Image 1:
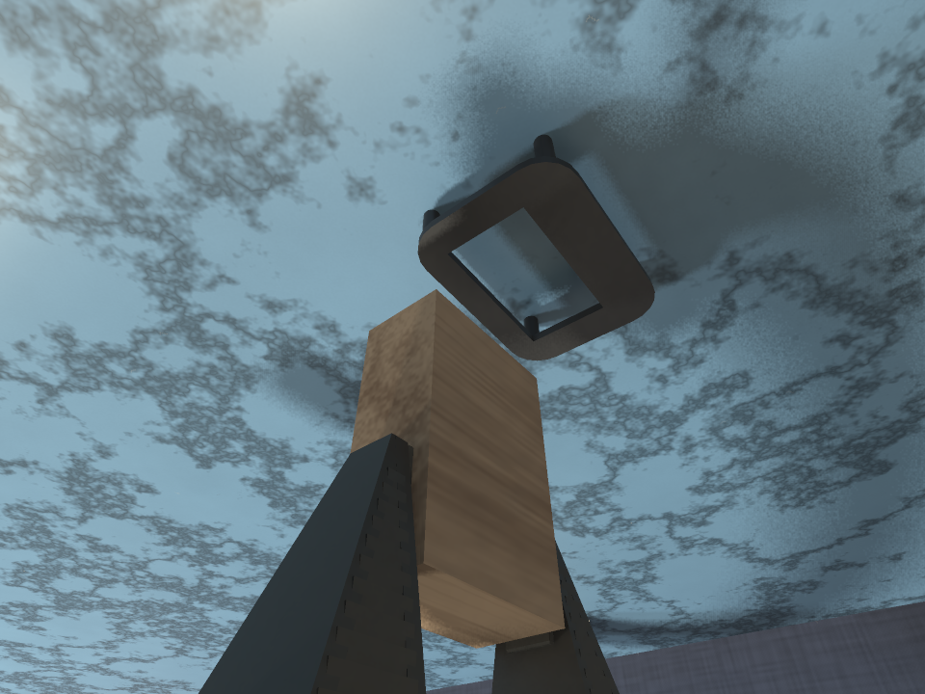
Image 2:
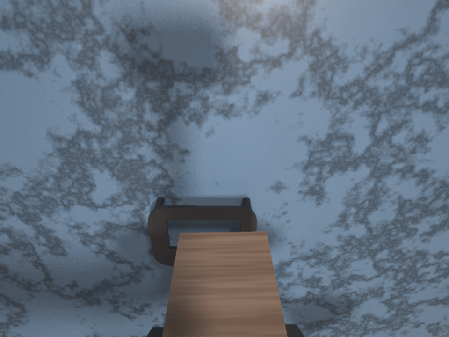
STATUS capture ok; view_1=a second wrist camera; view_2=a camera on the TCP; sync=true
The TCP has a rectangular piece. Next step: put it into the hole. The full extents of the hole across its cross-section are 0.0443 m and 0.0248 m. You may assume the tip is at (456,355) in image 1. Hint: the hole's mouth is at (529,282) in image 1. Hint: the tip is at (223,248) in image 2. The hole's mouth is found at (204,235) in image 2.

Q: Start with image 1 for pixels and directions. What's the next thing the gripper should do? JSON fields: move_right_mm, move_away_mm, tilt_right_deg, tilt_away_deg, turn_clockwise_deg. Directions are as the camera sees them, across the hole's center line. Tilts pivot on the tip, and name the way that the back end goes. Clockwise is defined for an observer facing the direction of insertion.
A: {"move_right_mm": 20.7, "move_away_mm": -0.1, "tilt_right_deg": 0, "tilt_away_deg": 0, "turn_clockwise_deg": 2}
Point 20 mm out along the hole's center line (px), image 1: (534,332)
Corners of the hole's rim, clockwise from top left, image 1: (447,254), (523,207), (603,307), (533,341)
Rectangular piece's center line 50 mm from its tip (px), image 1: (455,543)
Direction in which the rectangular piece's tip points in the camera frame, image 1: [0.00, -0.74, 0.67]
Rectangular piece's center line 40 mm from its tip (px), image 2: (224,329)
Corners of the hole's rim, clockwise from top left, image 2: (165,219), (241,219), (239,249), (169,249)
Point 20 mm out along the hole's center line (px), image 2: (202,261)
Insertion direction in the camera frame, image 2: [-0.02, -0.52, 0.86]
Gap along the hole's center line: 26.8 mm
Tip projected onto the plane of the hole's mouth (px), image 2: (222,213)
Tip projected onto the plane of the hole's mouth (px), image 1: (457,286)
